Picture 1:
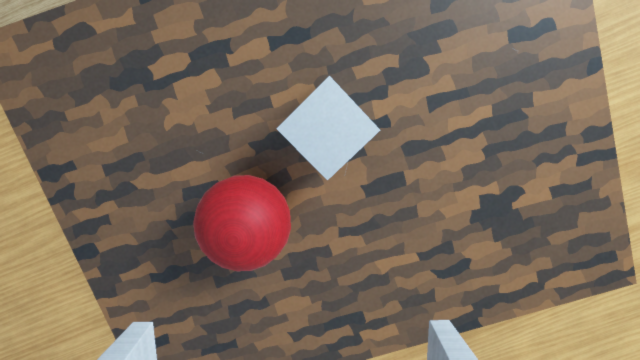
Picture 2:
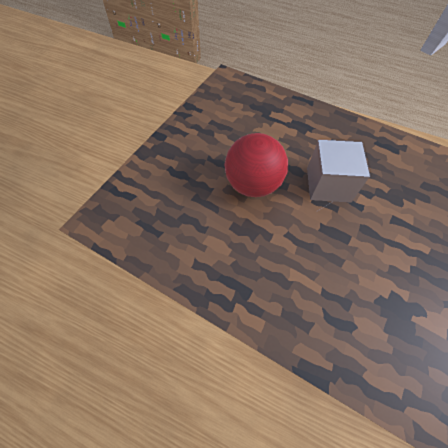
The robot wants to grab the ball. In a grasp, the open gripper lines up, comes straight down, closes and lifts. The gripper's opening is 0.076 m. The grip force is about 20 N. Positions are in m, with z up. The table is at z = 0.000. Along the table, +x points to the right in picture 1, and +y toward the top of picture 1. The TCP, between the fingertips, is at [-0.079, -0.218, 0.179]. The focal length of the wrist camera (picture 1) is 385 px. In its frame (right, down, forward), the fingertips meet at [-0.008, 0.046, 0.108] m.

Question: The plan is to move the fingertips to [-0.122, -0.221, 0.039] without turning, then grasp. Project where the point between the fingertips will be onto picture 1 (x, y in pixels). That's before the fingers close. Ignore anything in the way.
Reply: [238, 210]

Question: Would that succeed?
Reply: Yes
